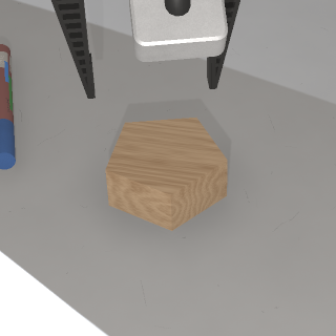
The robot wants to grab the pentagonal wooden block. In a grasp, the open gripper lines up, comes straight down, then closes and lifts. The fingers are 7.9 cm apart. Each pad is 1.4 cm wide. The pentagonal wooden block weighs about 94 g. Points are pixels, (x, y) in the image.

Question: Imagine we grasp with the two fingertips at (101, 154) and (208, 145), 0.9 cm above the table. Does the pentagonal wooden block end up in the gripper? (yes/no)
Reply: yes
